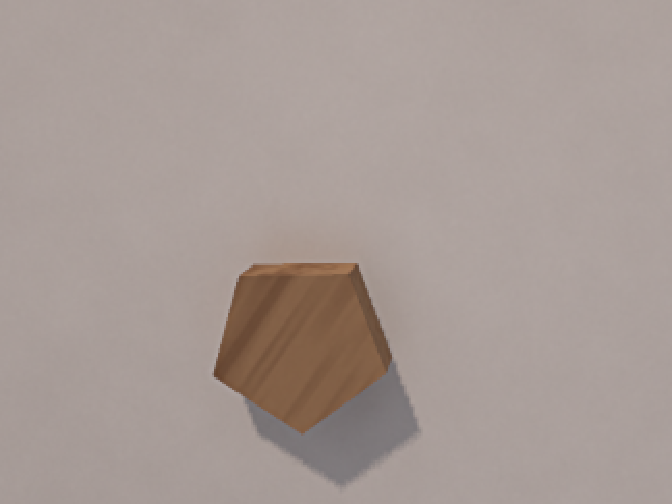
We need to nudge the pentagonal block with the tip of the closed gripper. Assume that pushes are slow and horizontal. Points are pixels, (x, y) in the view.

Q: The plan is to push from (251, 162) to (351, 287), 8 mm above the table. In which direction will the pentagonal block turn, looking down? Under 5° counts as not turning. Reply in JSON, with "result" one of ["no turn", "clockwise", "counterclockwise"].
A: {"result": "clockwise"}
